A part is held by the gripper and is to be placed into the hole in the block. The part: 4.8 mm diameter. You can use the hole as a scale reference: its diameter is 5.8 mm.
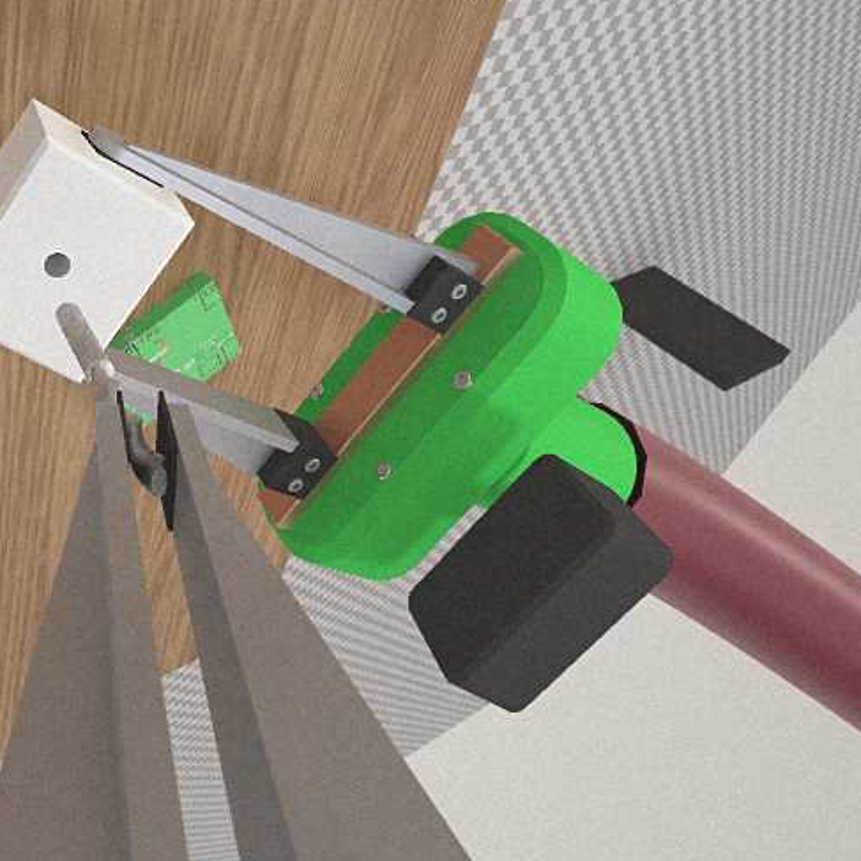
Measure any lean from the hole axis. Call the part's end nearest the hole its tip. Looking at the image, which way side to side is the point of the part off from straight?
Left

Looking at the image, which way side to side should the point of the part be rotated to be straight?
Right

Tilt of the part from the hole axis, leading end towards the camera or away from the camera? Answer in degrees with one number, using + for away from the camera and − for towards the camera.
4.6

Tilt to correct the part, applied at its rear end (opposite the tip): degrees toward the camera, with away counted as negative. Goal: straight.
-4.6°

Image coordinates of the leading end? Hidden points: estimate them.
(67, 313)

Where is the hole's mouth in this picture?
(57, 265)

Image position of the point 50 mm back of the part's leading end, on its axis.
(134, 436)

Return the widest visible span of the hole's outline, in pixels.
27 px

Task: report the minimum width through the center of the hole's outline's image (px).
25 px

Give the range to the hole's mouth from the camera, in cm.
20.6 cm

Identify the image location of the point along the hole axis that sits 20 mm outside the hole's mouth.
(69, 307)

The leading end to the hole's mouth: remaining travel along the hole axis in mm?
23.9 mm

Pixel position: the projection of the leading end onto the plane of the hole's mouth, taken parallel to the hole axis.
(52, 262)

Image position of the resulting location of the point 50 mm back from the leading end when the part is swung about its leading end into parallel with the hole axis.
(112, 468)
